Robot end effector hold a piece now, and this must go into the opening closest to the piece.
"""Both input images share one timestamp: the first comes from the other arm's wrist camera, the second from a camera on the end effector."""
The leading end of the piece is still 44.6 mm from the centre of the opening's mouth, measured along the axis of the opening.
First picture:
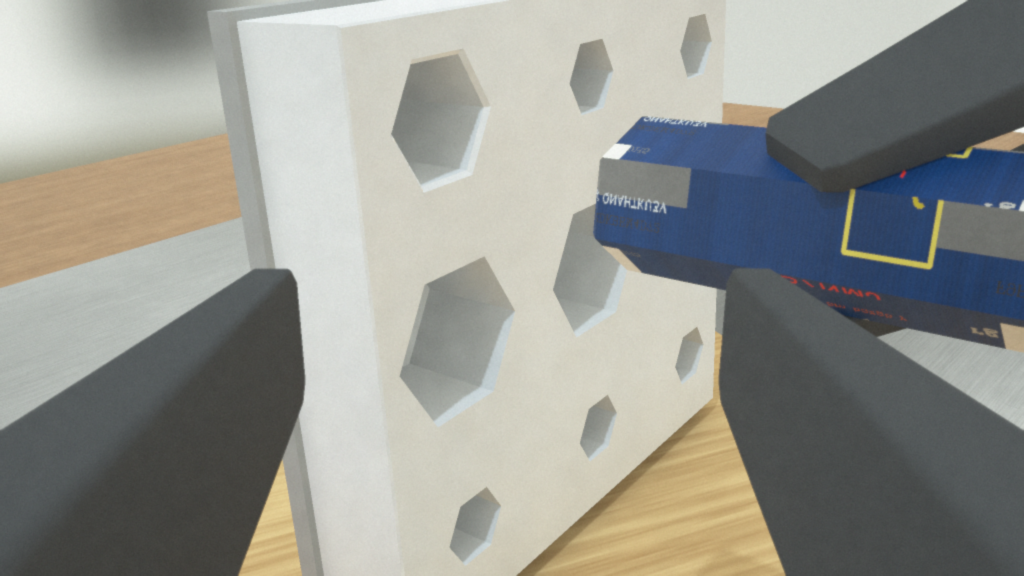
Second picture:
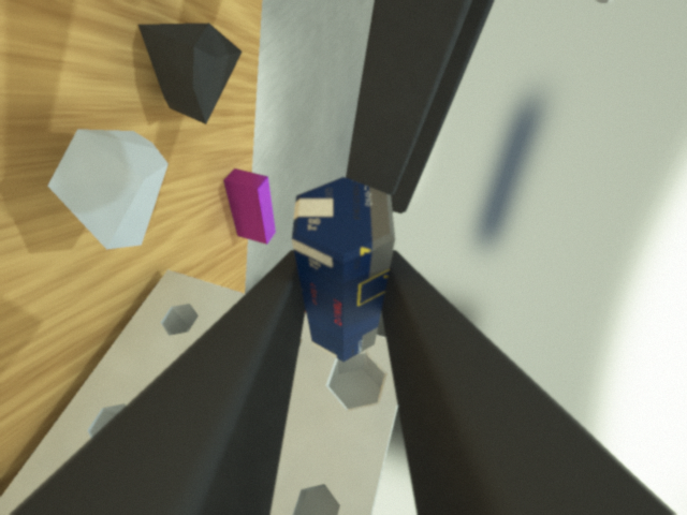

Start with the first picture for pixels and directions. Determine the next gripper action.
Twist the piece 19° clockwise, as seen from its back end. Move the piece 8.7 mm toward the top of the picture and 1.2 mm further from the camera. Then slide it straight in.
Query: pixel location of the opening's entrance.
[443, 120]
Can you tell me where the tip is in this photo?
[628, 193]
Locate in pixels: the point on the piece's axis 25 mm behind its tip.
[768, 214]
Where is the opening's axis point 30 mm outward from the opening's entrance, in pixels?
[568, 134]
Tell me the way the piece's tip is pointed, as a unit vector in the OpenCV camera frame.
[-0.79, -0.19, 0.58]
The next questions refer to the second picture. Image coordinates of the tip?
[343, 329]
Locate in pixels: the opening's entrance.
[356, 379]
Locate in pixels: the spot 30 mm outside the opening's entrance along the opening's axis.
[359, 357]
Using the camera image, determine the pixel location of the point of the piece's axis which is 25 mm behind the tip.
[343, 297]
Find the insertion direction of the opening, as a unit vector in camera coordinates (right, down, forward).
[0.00, 0.57, 0.82]
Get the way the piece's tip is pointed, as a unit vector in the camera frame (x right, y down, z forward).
[0.00, 0.57, 0.82]
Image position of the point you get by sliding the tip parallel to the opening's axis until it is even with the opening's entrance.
[343, 366]
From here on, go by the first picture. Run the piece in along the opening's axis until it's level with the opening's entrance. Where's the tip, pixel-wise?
[434, 163]
